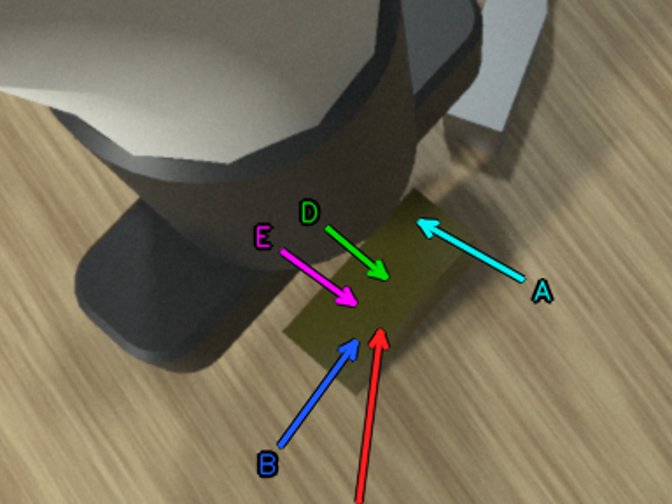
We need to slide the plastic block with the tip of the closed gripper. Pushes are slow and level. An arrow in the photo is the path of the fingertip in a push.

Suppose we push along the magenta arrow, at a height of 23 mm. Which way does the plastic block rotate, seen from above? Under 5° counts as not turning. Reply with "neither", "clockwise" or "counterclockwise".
counterclockwise
